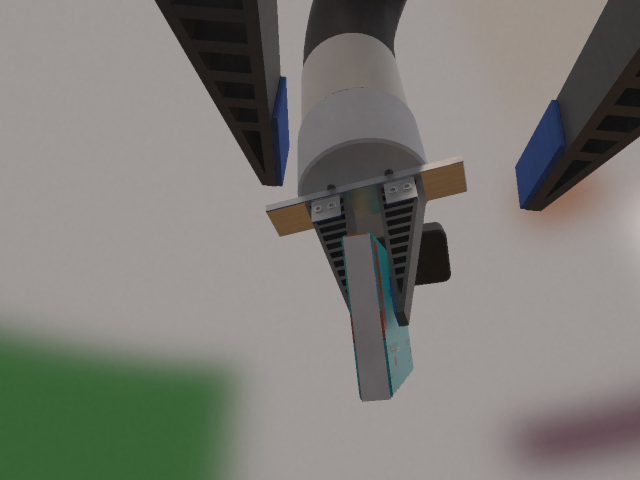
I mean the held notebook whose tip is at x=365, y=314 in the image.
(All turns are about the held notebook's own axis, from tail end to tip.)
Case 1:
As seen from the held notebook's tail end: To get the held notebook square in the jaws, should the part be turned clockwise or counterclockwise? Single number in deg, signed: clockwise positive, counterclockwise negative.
5

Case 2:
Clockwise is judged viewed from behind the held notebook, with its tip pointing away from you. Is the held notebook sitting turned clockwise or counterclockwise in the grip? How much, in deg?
5° counterclockwise

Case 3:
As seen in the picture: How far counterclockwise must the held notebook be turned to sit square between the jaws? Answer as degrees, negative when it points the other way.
5
